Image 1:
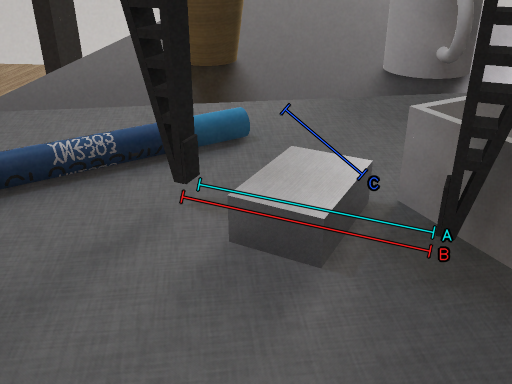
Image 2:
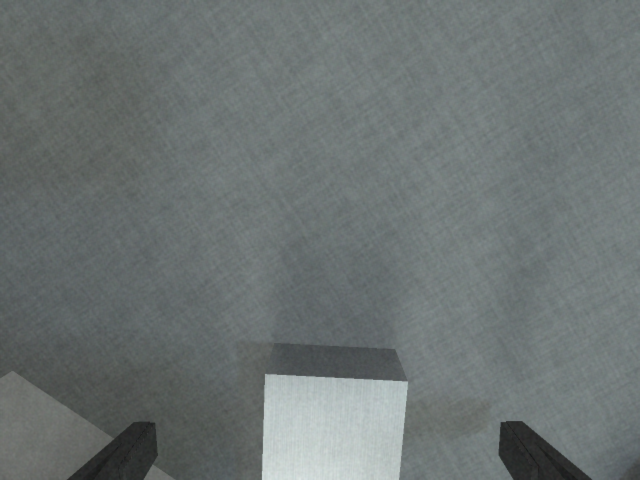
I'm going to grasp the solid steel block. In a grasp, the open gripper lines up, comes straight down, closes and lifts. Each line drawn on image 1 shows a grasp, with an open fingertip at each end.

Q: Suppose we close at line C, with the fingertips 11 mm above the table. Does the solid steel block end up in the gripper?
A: No
